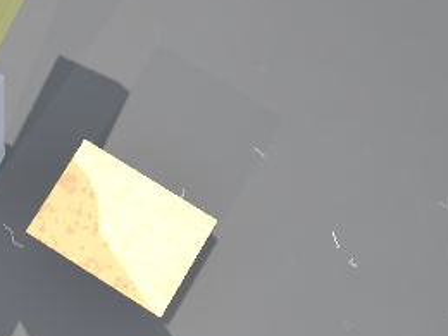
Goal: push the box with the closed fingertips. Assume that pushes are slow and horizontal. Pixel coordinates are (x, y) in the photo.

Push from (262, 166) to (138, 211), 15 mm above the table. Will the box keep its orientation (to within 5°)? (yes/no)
yes
